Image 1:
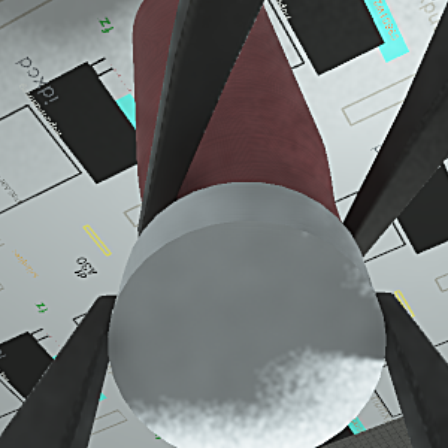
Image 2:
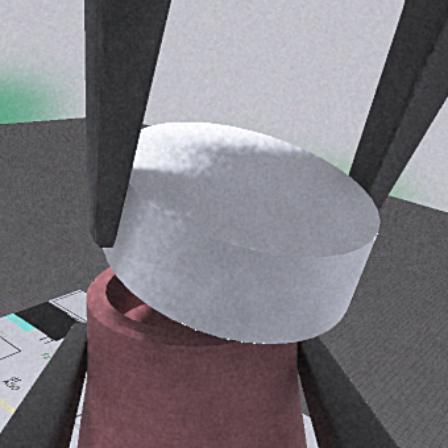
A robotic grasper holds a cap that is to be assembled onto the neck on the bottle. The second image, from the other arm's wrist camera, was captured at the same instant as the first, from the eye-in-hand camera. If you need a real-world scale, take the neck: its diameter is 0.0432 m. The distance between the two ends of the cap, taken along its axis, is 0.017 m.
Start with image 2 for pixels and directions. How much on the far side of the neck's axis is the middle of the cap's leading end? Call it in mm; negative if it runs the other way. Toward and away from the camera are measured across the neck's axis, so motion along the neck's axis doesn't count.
-4
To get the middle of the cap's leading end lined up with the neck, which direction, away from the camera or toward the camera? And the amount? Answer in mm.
away, 4 mm
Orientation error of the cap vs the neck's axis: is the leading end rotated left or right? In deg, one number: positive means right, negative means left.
-13
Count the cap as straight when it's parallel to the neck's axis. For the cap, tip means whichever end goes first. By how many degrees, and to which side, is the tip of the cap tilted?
13° to the left
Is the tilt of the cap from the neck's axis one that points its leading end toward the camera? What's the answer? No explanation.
no
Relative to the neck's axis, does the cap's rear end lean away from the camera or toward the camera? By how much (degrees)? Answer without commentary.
toward, 11 degrees
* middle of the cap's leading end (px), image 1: (245, 295)
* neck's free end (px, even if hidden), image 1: (259, 285)
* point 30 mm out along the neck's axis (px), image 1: (287, 407)
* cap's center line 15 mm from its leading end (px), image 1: (246, 340)
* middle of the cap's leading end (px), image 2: (226, 255)
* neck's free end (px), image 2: (192, 286)
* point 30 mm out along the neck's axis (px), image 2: (192, 144)
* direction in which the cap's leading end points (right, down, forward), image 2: [-0.22, 0.90, 0.38]
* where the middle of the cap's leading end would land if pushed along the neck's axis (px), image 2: (225, 296)
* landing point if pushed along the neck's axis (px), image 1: (239, 264)
